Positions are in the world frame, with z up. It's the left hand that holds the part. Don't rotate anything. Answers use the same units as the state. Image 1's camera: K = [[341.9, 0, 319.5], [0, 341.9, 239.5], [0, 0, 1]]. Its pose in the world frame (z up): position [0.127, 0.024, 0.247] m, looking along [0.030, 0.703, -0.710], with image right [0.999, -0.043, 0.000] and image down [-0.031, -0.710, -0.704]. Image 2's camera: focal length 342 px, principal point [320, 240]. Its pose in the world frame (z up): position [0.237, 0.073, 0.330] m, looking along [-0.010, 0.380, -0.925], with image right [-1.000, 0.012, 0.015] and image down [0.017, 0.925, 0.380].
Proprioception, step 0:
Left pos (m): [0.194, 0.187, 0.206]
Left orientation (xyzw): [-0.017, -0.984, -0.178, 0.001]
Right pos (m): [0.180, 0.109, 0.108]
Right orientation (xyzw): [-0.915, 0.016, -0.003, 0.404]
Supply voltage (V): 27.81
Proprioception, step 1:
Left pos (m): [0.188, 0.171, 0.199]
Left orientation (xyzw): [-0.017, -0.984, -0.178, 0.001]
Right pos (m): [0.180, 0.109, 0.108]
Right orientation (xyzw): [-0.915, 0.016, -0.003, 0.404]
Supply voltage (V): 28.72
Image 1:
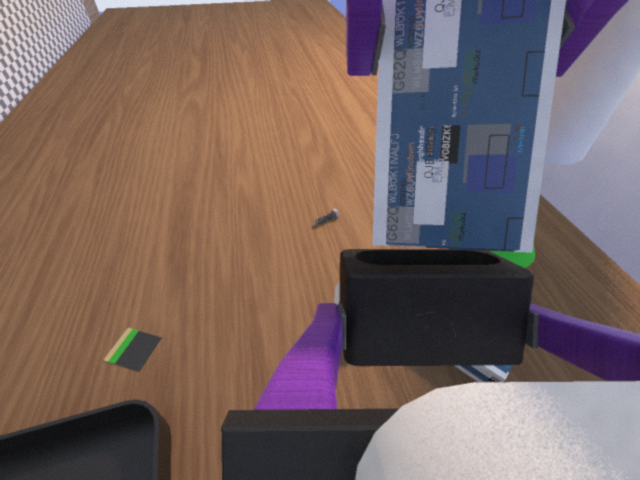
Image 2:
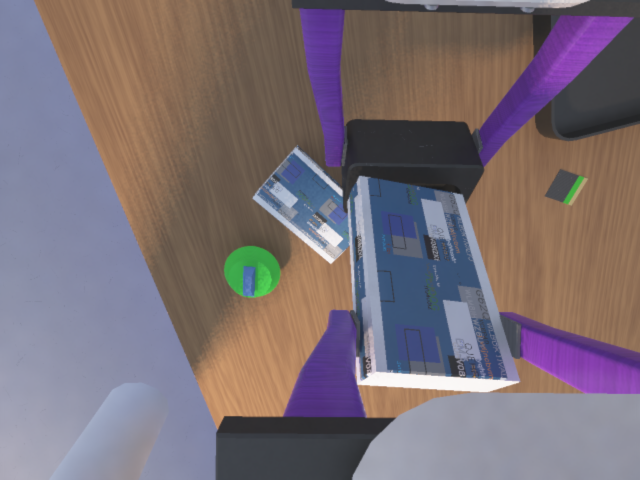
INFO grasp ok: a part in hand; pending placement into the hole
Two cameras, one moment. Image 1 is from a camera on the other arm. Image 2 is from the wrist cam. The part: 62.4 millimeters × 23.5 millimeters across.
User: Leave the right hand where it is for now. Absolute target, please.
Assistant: [0.180, 0.109, 0.108]
